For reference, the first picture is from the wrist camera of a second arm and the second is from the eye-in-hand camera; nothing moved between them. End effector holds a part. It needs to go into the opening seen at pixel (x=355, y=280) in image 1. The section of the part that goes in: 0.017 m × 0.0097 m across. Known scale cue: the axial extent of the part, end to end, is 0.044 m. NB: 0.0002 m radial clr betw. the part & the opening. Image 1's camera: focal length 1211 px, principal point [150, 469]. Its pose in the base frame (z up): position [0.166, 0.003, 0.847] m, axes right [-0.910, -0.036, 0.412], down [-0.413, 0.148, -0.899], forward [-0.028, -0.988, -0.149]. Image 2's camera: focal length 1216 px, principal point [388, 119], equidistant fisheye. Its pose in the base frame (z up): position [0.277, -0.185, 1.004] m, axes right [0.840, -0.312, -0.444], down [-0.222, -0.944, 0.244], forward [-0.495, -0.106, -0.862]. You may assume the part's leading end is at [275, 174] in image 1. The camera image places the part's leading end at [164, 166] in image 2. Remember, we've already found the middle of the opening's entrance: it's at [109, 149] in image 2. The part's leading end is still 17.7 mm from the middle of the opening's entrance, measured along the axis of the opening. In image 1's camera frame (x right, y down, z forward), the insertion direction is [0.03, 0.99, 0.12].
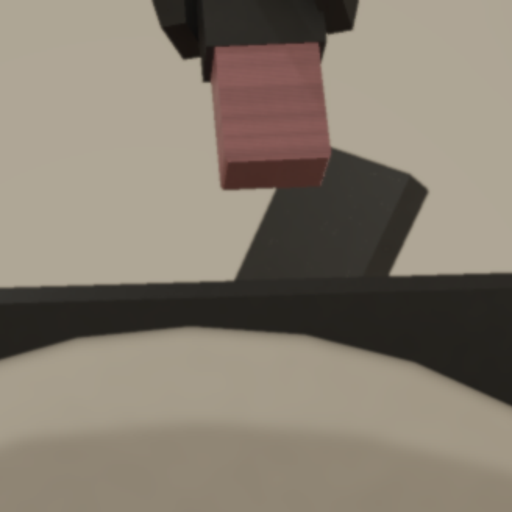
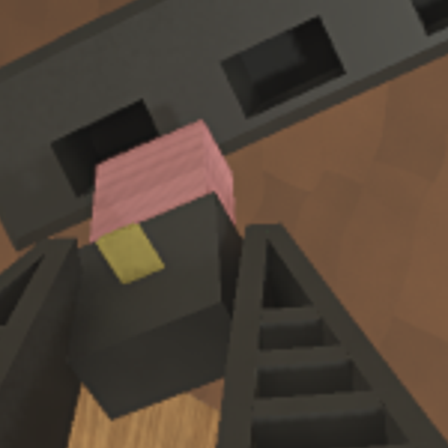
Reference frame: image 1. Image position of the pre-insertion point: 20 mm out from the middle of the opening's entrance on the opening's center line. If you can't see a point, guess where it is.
[353, 154]
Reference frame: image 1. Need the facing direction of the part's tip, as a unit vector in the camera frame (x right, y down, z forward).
[0.06, 0.96, -0.27]
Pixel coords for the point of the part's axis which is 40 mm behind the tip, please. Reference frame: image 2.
[163, 340]
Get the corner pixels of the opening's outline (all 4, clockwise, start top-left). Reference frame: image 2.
[49, 143], [142, 98], [170, 155], [77, 199]
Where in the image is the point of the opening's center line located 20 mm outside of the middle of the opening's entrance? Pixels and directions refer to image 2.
[76, 172]
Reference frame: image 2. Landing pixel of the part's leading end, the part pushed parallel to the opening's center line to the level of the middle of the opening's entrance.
[186, 145]
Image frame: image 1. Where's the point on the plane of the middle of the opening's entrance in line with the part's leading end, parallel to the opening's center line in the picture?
[277, 284]
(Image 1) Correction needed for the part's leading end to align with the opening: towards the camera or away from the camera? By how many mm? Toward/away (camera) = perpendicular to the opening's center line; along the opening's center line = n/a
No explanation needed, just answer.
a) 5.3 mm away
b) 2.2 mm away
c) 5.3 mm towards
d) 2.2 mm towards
d
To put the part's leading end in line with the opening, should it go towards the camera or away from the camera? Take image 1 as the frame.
Towards
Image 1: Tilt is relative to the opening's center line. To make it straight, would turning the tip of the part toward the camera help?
No
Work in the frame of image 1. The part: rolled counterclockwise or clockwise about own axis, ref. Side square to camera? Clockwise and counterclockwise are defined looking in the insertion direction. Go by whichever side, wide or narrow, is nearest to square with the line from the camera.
Counterclockwise
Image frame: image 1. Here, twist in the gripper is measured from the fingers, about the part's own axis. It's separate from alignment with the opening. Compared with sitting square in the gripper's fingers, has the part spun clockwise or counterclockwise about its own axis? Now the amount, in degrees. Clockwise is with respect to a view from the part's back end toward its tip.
Counterclockwise, 19 degrees
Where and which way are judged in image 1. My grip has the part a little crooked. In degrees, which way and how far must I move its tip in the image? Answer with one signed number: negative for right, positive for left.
5°
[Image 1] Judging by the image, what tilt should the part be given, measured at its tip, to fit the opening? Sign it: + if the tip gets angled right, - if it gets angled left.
-5°
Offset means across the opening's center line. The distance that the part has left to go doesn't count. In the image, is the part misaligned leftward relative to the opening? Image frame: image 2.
No
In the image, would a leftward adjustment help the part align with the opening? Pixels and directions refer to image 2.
Yes
